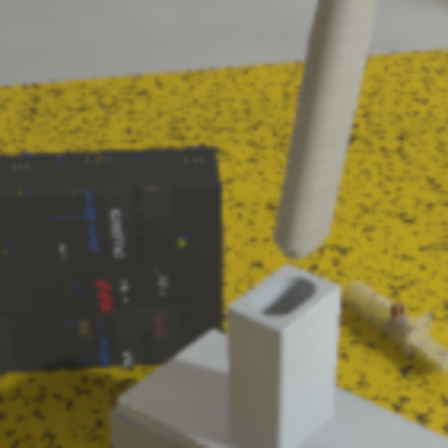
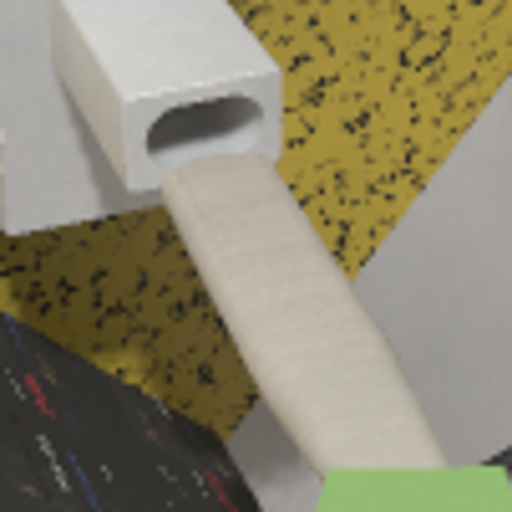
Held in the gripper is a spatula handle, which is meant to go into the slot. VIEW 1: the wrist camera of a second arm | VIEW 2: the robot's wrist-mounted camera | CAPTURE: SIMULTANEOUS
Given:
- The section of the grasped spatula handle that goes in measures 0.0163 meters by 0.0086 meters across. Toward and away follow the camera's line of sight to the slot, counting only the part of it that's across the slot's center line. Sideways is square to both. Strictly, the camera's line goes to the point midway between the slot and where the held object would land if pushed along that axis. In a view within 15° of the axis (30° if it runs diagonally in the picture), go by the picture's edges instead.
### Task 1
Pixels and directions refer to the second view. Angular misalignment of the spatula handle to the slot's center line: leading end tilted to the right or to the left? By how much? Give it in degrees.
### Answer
right, 2°

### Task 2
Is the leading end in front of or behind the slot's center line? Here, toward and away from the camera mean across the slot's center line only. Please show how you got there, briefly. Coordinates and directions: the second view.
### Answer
The second view: leading end at (212, 171), slot at (205, 132)
The first view: leading end at (298, 250), slot at (284, 296)
Let g be the gap along the axis, d the offset away from the second view's camera, and s the offset to the right in the second view
s ≈ -2.4 mm
In the second view it looks 5.0 mm out along the axis: 0.61 g + 0.79 d + 0.01 s = 5.0
In the first view it looks 2.8 mm across the axis (right is positive): -0.99 d - 0.14 s = 2.8
Solving: g = 11.5 mm, d = -2.5 mm
Answer: in front

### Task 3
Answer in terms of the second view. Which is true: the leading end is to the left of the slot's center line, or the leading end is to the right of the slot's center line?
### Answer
left

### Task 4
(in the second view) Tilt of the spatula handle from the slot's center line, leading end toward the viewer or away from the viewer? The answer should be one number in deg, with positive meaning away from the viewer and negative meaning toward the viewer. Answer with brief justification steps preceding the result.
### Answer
Leading end at (212, 171)
50 mm back along its center line: (325, 368)
If it were straight, that would be at (364, 393)
The difference has a component of 39.9 px toward the viewer
At about 5.88 px/mm, that's 39.9 / 5.88 = 6.8 mm
Its rear end leans asin(6.8 / 50) = 8° that way, so its leading end points away from the viewer
Answer: 8

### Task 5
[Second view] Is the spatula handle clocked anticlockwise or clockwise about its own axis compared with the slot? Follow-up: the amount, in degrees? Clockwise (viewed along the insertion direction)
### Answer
anticlockwise, 1°
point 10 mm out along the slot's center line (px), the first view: (285, 260)
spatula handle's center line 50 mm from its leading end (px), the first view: (339, 41)
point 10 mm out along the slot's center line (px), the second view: (230, 168)
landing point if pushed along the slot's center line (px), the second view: (183, 129)
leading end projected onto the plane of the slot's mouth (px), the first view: (297, 291)

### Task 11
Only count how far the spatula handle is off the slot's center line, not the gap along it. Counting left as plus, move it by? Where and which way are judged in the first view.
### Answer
2.8 mm

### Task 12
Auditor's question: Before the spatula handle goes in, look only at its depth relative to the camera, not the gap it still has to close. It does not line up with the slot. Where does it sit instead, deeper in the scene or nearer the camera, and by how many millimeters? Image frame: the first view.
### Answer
Deeper in the scene, 2.0 mm

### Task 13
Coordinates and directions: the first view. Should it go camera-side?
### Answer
Yes.
